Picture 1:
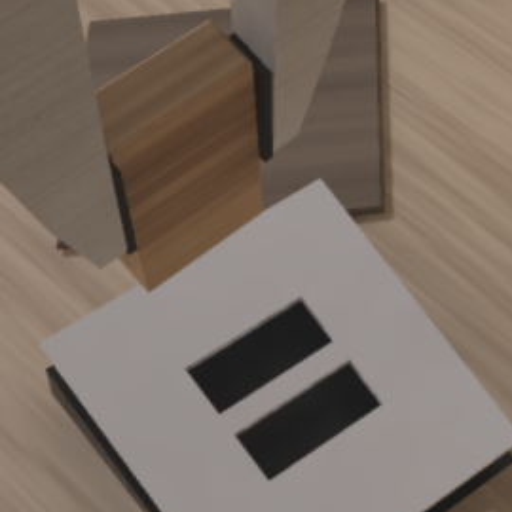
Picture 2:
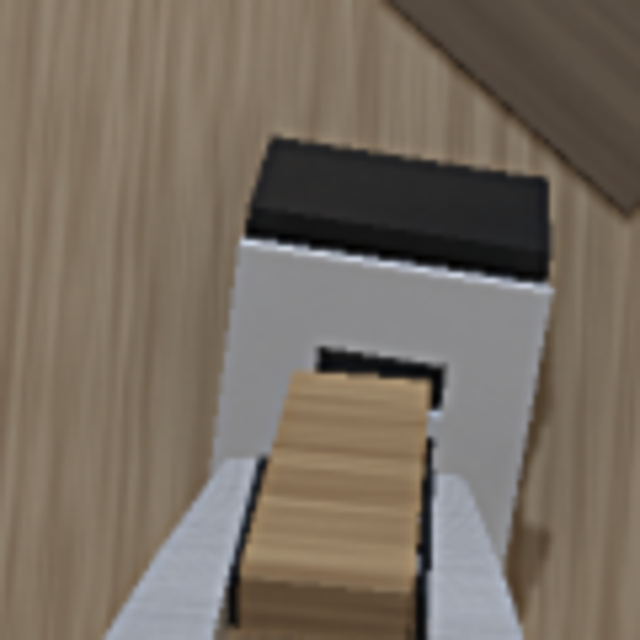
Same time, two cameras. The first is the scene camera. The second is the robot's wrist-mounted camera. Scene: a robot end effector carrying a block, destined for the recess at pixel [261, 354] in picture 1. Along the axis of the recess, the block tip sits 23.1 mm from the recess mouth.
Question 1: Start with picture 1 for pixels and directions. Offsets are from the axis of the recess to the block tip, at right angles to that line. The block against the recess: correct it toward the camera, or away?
toward the camera

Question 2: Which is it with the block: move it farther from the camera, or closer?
Move it closer to the camera, 8.2 mm.

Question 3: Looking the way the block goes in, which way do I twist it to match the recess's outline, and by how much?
Clockwise, 5°

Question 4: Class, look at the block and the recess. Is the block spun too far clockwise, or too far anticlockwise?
anticlockwise

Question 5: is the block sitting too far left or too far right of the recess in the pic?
too far left

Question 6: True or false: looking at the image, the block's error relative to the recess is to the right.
False
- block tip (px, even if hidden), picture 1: (189, 234)
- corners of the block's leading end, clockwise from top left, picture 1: (119, 255), (228, 180), (257, 213), (149, 289)
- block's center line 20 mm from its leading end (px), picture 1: (176, 163)
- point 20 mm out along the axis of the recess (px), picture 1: (258, 302)
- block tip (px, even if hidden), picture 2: (360, 398)
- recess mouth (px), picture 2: (378, 382)
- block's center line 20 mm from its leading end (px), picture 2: (343, 497)
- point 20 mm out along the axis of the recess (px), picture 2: (368, 466)
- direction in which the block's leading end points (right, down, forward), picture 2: [0.08, -0.21, 0.97]
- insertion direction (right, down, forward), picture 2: [0.07, -0.22, 0.97]
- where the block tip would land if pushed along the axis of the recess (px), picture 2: (373, 308)
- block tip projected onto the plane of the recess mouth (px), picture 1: (199, 300)
